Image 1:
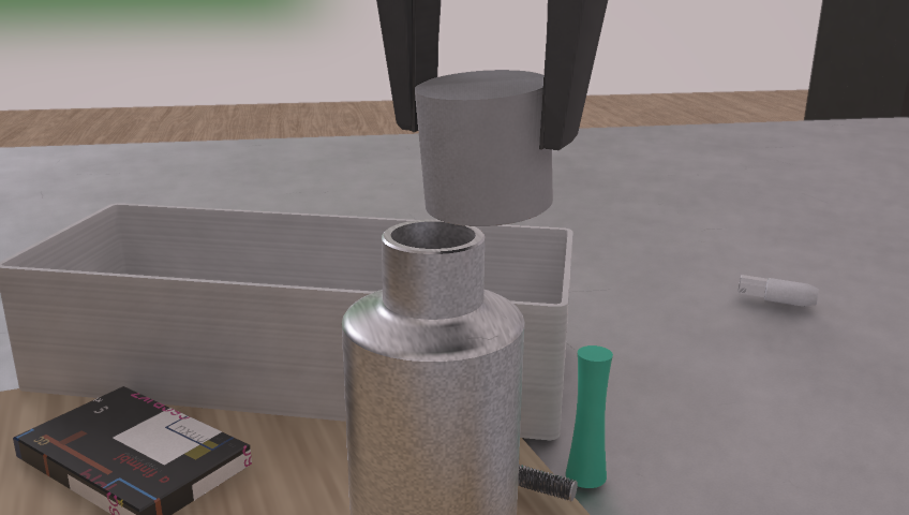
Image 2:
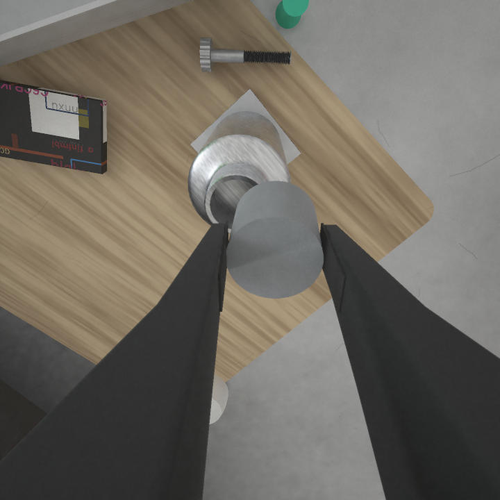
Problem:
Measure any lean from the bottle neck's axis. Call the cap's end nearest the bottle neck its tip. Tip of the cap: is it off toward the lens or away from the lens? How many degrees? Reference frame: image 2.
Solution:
Toward the lens, 5.1°
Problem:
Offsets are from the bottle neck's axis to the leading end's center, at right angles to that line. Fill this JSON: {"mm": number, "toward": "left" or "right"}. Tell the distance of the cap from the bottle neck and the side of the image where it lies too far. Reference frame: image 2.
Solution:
{"mm": 16.2, "toward": "right"}
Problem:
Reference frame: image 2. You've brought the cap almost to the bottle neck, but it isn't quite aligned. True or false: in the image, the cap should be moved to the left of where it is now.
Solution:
True
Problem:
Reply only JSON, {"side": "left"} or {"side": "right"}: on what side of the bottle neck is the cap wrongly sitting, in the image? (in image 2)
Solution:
{"side": "right"}
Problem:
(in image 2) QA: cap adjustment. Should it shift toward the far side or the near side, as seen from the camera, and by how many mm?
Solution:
Near side, 0.8 mm
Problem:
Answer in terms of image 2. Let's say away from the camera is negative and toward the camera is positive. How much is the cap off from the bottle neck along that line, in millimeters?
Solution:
-0.8 mm
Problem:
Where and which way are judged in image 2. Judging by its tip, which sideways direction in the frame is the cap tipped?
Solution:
Right
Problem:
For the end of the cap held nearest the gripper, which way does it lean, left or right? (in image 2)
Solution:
left
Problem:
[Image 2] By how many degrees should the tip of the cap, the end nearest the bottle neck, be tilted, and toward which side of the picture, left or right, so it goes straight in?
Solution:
2.7° to the left
